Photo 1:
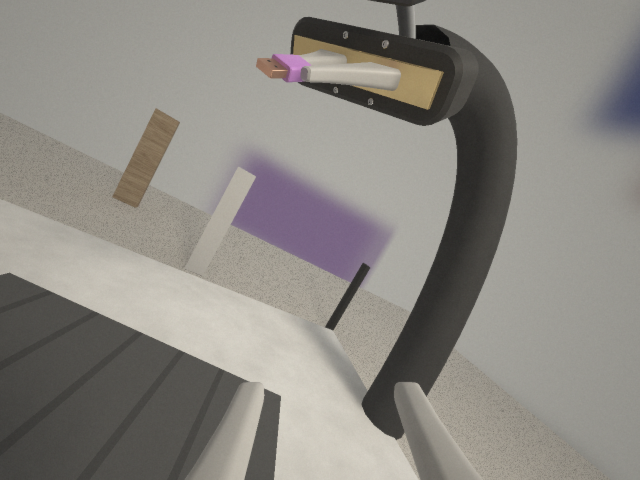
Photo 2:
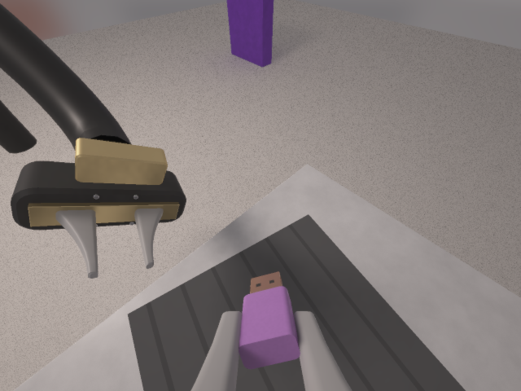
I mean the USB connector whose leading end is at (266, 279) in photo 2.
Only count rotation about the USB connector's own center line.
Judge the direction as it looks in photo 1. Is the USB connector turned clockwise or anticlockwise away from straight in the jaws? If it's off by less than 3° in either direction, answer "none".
Clockwise

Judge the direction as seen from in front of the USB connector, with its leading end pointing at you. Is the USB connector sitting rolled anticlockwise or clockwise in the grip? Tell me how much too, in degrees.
Clockwise, 16°

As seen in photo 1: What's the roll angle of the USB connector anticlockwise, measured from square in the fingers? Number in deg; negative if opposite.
-16
